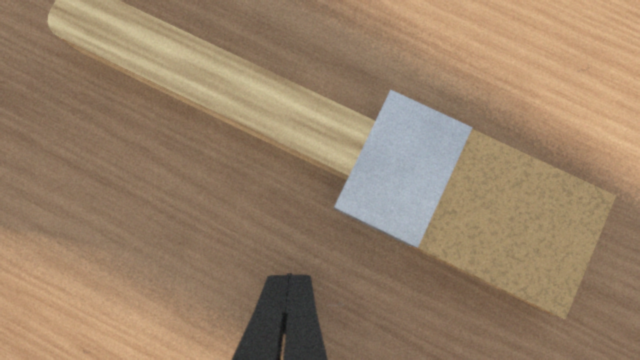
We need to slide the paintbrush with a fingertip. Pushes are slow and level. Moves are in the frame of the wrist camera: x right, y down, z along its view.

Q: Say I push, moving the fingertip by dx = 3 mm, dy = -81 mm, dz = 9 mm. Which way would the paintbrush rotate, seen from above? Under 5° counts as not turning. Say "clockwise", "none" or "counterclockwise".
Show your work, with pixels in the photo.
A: The push goes from (290, 283) to (302, 21).
In the photo, it goes mostly up.
The center of mass is at (354, 148).
The push's line passes left of the center of mass.
Pushing up, left of the center of mass, turns it clockwise.
Answer: clockwise
